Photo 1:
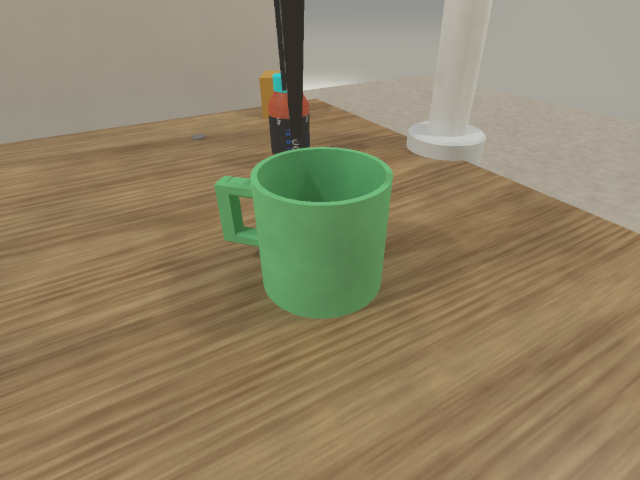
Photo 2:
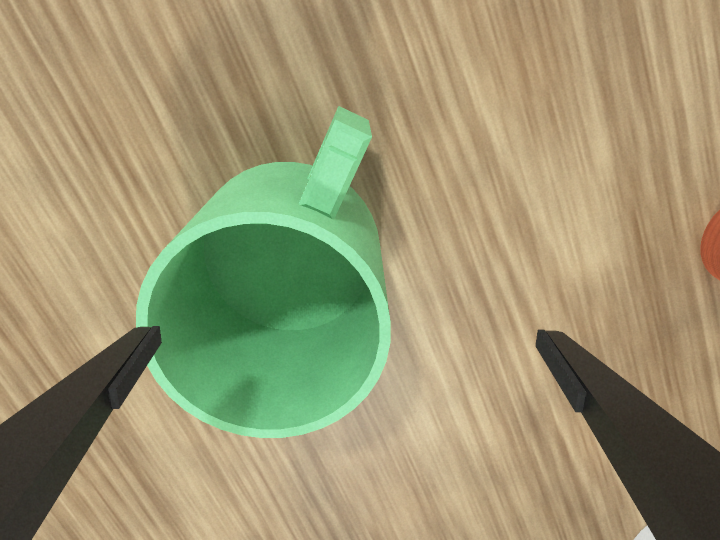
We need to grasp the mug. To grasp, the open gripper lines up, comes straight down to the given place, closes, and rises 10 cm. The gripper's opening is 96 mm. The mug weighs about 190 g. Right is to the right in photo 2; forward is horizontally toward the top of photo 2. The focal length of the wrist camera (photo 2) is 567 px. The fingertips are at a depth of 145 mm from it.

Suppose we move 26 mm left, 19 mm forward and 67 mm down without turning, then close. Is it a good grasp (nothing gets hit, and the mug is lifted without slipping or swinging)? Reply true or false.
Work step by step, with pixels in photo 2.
Open fingertips: [139, 195] and [412, 199]
Their height above the table: 36 mm
Way in: clear.
The fingers overlap it by 39 mm from their tips.
Width at the pads: 45 mm
Once gripped, the pads press on it head-on.
Weight: about 190 g
Center of mass: [286, 267], 29 mm horizontally from the middle of where it's gripped
The pads can hold that.
Answer: true
